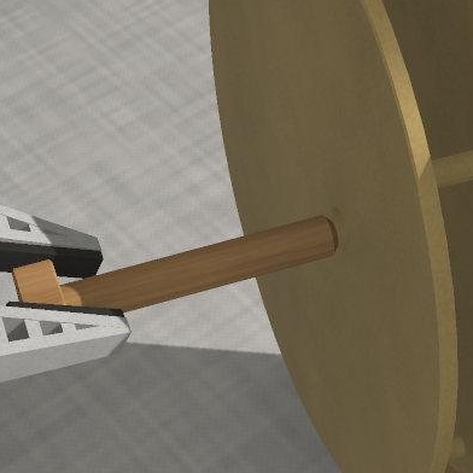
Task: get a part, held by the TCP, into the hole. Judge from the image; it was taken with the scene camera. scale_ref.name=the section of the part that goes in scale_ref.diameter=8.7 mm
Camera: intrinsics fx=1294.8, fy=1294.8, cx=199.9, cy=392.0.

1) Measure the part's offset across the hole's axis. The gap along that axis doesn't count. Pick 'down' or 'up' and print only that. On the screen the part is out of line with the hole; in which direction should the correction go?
up
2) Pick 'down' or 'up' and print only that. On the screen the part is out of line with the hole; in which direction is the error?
down
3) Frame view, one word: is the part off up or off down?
down
